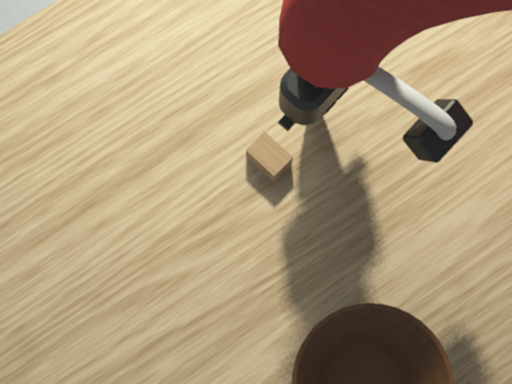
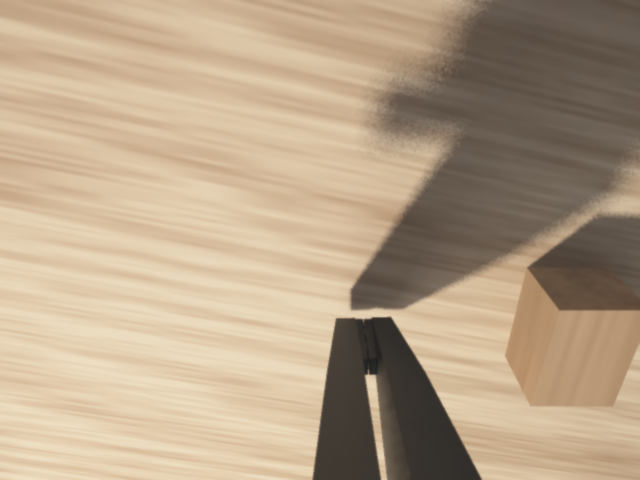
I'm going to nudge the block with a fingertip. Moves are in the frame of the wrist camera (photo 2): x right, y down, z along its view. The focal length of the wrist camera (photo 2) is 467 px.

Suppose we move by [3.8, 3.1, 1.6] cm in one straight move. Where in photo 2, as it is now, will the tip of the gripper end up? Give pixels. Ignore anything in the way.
[473, 409]

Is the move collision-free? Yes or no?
Yes
